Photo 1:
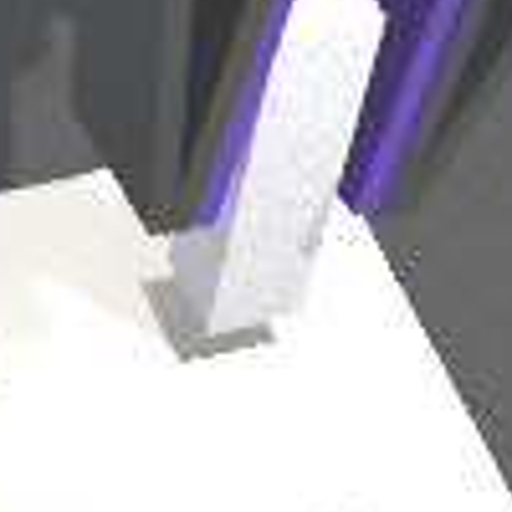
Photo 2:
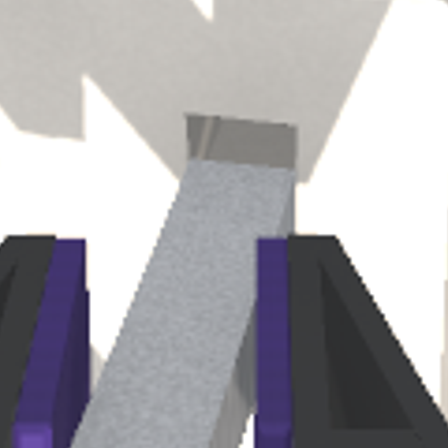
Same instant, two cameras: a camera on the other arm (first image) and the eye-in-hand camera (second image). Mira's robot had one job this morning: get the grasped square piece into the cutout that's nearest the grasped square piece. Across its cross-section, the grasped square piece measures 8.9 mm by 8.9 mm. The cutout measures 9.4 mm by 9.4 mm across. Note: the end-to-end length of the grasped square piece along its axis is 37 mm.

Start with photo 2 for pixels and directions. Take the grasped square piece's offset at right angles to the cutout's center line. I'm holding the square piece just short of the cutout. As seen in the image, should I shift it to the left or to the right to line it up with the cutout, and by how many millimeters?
To the left, 1 mm
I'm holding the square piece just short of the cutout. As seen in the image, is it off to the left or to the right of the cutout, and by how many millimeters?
To the right, 1 mm
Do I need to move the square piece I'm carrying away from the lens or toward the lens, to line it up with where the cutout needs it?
I need to move it toward the lens.
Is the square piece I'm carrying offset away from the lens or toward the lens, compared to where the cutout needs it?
It's offset away from the lens.
